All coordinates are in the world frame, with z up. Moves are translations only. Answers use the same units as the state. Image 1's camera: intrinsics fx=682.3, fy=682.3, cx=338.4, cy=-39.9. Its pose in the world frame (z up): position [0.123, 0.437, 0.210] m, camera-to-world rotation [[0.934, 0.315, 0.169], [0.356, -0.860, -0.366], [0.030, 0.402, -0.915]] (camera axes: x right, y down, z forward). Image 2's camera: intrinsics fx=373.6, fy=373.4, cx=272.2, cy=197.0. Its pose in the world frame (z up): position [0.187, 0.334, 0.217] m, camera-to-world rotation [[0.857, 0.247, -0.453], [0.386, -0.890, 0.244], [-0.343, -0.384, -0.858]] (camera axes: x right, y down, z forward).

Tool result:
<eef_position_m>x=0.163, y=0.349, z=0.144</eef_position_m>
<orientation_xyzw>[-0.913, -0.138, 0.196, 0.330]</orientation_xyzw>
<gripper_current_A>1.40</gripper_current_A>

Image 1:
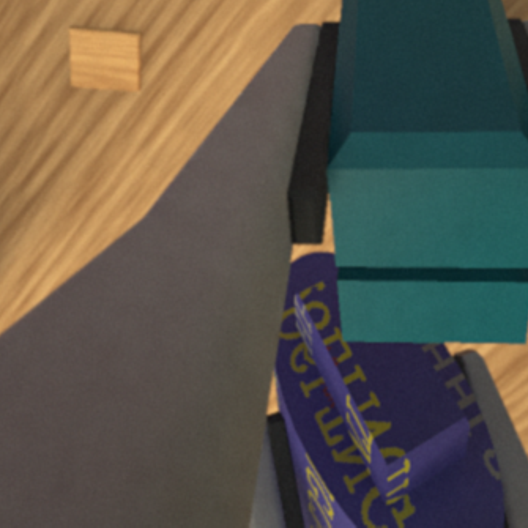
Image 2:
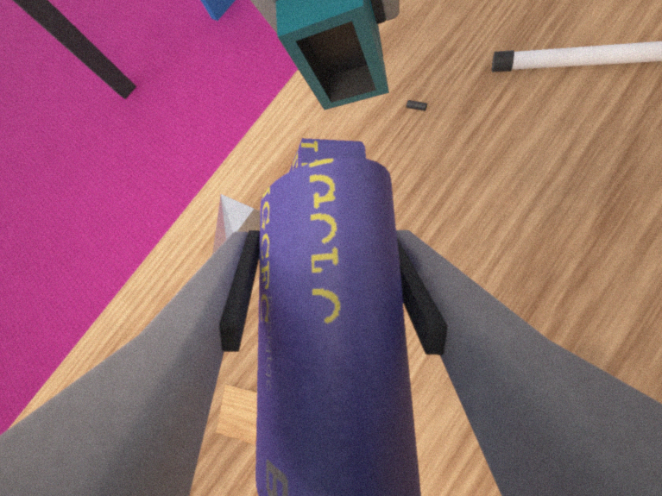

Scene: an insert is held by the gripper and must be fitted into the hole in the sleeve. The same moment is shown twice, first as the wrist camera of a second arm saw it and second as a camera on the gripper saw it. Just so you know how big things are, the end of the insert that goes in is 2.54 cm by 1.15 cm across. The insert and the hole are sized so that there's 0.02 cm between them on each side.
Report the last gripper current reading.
1.40 A

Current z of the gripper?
0.144 m

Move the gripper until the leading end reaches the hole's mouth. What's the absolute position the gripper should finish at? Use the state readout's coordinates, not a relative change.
x=0.159, y=0.373, z=0.145
